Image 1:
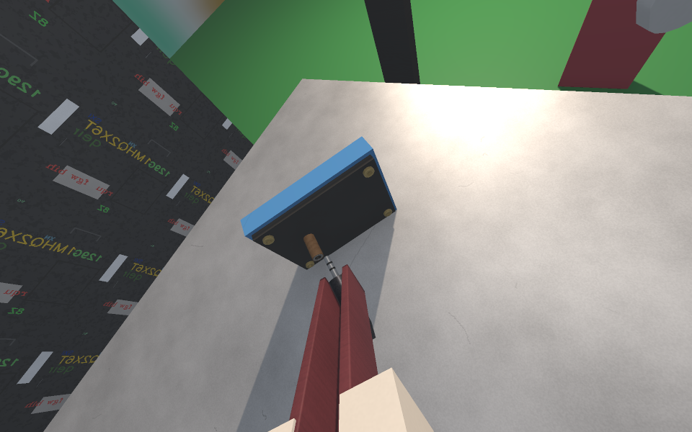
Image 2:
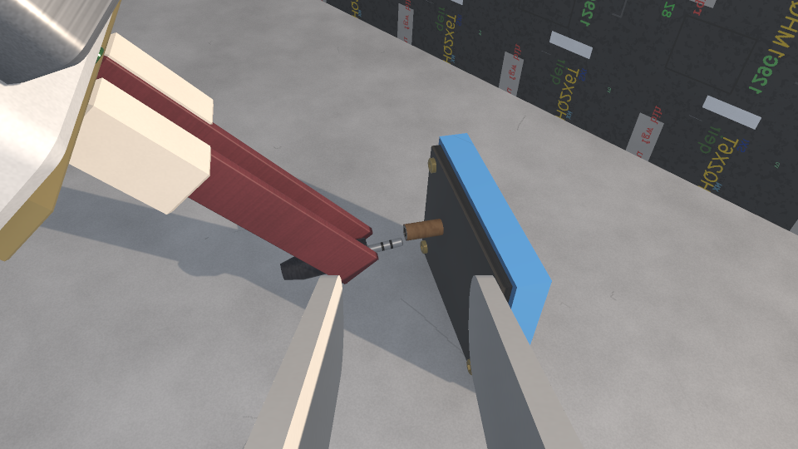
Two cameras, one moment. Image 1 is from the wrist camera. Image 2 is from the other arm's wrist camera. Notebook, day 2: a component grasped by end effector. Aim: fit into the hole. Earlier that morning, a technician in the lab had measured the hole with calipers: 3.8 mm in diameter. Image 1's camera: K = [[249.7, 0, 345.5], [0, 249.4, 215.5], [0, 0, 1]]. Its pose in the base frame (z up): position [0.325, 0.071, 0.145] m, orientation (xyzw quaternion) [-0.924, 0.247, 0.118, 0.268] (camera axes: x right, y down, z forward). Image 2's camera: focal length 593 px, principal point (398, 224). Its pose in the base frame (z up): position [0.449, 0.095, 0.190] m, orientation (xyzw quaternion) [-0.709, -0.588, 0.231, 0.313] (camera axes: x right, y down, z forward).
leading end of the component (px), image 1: (326, 256)
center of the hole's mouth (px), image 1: (318, 257)
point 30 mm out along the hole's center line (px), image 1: (340, 305)
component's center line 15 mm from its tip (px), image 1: (338, 280)
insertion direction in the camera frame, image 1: [-0.44, -0.71, 0.56]
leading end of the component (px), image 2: (402, 241)
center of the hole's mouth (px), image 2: (405, 232)
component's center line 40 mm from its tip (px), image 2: (303, 266)
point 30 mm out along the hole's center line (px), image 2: (330, 244)
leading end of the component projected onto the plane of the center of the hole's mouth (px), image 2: (407, 240)
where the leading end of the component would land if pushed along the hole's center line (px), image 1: (324, 253)
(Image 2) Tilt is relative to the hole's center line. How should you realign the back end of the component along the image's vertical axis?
Tilt it up
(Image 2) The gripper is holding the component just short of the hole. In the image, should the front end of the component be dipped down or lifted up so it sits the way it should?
down
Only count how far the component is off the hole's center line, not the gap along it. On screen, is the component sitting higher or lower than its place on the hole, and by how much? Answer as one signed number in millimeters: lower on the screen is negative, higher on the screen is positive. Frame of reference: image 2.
-3.3 mm
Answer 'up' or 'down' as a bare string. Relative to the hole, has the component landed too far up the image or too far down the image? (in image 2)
down
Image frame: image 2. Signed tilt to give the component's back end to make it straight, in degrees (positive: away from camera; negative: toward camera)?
-7°
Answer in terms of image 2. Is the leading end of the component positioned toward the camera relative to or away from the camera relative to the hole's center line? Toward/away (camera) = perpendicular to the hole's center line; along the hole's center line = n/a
toward
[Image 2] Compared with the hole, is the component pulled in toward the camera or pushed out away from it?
Pulled in
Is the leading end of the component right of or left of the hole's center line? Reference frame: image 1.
right
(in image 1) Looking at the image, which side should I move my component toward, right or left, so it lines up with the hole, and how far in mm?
Left, 4.2 mm
